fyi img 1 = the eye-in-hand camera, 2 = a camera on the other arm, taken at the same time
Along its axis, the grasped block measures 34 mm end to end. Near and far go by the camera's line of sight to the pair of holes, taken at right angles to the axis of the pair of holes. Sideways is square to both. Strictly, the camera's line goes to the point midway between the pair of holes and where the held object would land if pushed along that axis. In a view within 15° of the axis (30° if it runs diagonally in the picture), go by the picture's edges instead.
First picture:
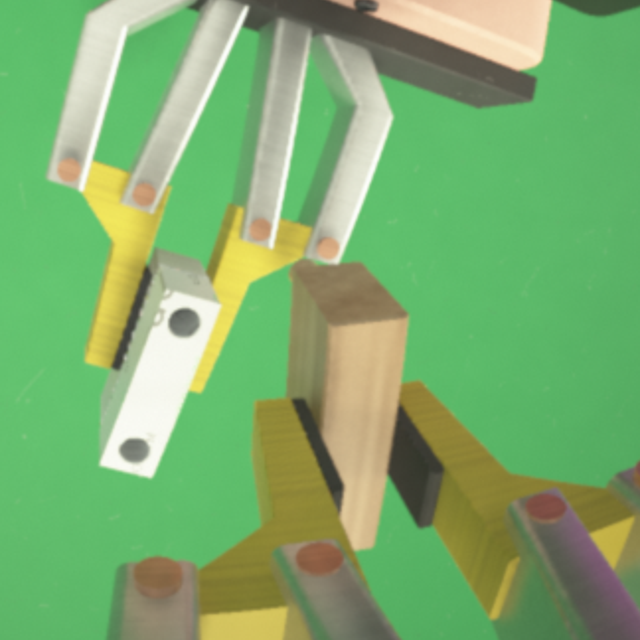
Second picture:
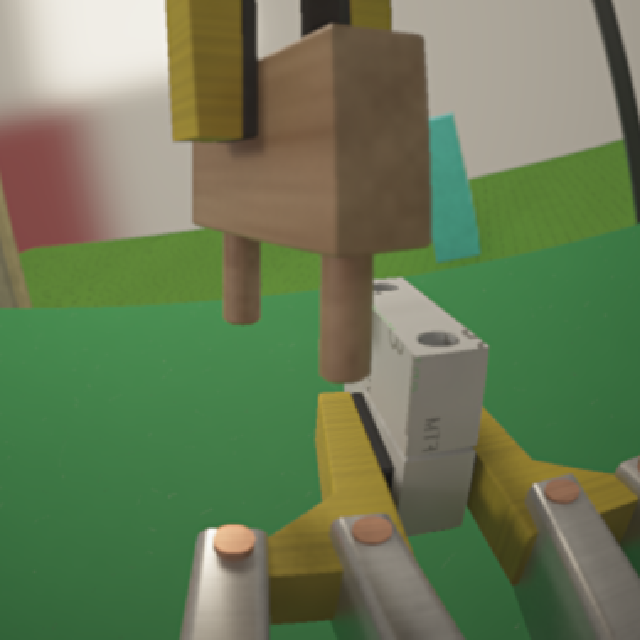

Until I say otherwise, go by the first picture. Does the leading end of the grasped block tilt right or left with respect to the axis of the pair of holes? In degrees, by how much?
right, 3 degrees
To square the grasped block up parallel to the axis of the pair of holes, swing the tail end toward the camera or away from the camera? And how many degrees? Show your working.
If it were straight, the grasped block would be seen about 28° from end-on
It's seen about 31° from end-on
Its tail end leans 31 - 28 = 3° away from the camera, so its leading end points toward the camera
So: toward, 3 degrees
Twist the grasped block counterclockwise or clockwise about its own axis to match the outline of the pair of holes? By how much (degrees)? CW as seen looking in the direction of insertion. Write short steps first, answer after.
Across its leading end, its midline runs from (285, 343) to (313, 340)
Matched to the pair of holes, that would run from (286, 339) to (312, 344)
So it's rolled about 20° counterclockwise
So: clockwise, 20 degrees
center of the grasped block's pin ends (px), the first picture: (299, 342)
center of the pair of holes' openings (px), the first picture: (158, 389)
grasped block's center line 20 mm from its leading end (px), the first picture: (328, 399)
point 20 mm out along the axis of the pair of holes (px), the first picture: (168, 445)
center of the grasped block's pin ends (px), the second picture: (285, 346)
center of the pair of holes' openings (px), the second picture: (407, 309)
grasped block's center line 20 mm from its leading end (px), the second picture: (285, 183)
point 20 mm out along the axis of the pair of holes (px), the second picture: (411, 179)
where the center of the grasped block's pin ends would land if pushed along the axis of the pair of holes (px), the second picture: (284, 357)
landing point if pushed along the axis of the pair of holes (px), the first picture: (297, 338)
